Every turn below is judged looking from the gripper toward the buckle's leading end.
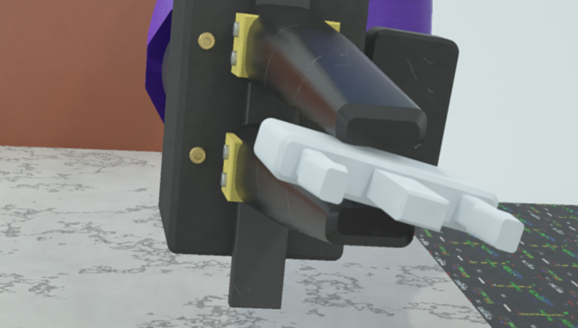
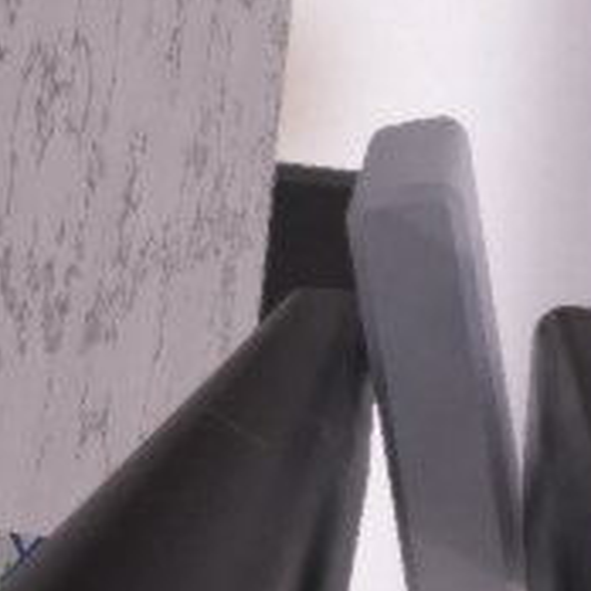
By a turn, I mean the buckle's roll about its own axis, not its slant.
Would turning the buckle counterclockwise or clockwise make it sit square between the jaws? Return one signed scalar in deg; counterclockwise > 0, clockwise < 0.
-12
